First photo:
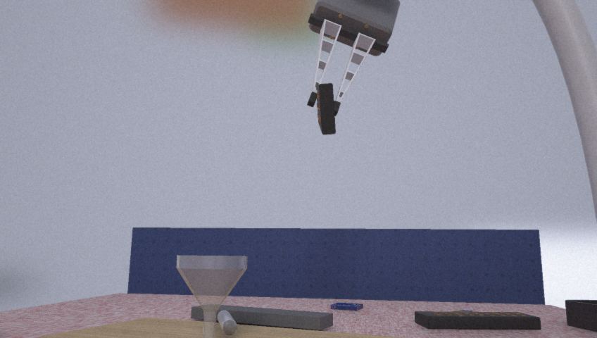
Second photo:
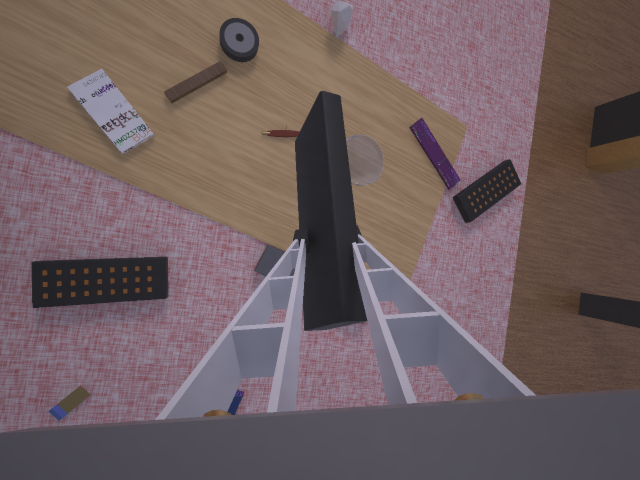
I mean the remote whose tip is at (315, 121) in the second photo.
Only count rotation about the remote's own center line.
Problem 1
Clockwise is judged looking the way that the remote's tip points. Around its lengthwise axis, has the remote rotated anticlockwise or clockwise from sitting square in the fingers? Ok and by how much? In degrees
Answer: 25° clockwise

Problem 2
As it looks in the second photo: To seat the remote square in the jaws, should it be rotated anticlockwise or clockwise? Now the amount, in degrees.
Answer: 25° anticlockwise

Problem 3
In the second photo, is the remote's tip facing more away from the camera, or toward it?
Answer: Away

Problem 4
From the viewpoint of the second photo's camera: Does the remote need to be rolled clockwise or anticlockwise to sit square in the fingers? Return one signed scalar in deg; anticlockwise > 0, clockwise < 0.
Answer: 25

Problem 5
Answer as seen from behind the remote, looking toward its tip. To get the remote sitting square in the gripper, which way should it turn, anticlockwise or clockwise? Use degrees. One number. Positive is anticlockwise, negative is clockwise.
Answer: 25
